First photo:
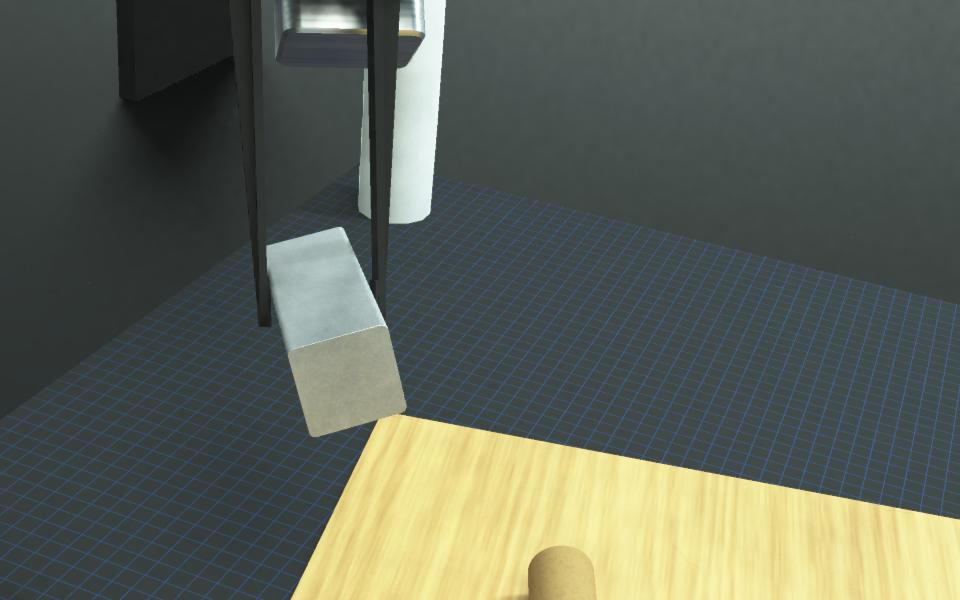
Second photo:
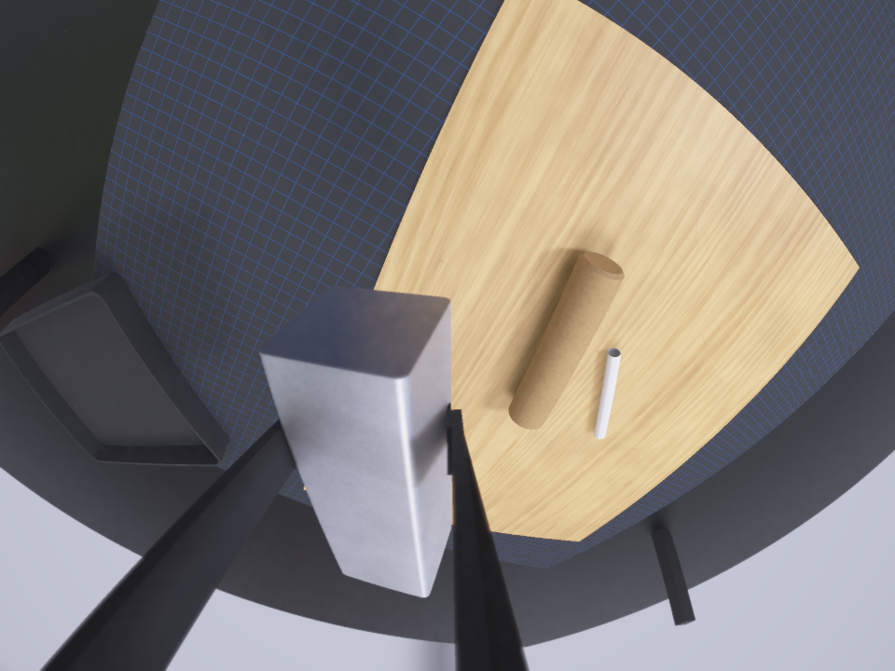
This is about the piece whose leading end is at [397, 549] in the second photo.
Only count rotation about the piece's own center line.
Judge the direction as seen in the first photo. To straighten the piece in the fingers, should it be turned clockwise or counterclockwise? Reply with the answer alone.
Clockwise
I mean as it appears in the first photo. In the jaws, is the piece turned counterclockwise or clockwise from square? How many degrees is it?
14.9° counterclockwise
